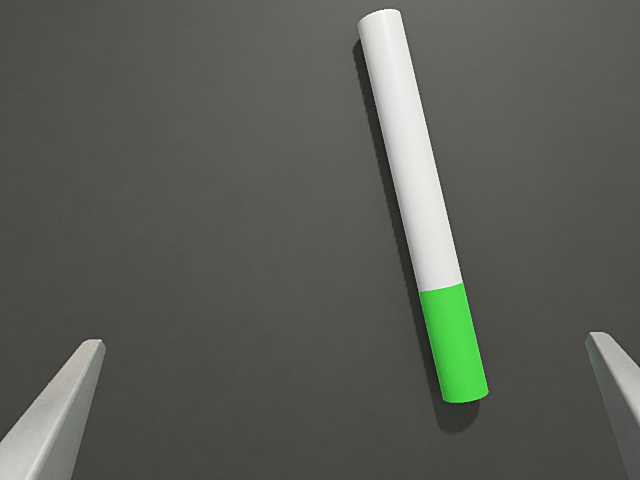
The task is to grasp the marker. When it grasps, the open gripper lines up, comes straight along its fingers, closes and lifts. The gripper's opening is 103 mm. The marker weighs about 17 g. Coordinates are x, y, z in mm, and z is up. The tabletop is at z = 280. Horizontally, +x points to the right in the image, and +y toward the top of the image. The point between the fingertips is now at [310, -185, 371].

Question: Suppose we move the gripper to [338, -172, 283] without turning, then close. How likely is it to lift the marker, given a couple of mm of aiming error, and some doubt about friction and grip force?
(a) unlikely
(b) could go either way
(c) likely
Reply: c
